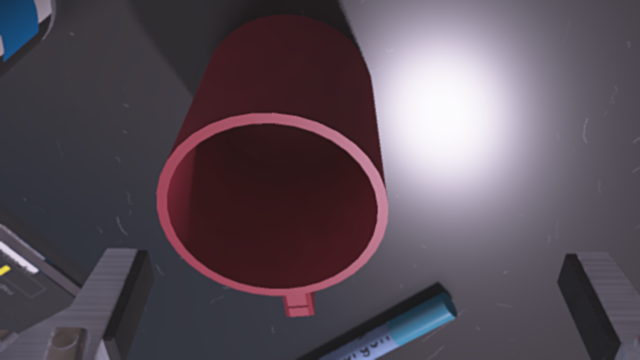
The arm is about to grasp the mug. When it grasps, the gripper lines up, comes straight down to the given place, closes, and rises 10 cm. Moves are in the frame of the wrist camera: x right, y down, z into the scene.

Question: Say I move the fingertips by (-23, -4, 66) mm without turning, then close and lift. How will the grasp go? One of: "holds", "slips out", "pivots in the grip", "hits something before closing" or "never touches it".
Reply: never touches it
